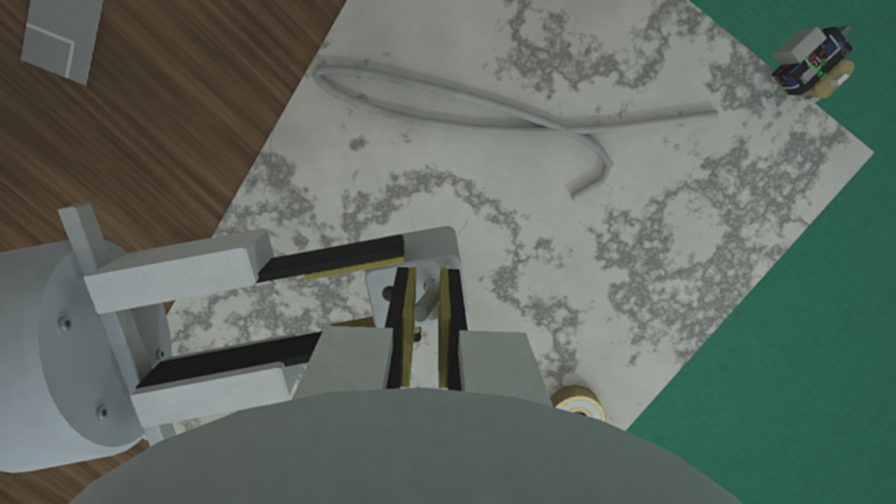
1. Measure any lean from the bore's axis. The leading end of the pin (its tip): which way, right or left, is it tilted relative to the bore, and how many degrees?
Right, 15°
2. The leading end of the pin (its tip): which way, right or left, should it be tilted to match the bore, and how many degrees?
Left, 15°
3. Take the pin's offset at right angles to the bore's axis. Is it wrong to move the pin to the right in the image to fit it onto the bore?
Yes
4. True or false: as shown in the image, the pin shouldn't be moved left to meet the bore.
False
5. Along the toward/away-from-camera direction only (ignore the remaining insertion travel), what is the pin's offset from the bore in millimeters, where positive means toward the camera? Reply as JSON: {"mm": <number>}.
{"mm": 10.6}
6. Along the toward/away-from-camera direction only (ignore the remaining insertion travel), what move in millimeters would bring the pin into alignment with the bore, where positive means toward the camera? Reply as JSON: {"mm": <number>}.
{"mm": -10.6}
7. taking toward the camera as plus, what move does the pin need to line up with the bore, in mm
-10.6 mm
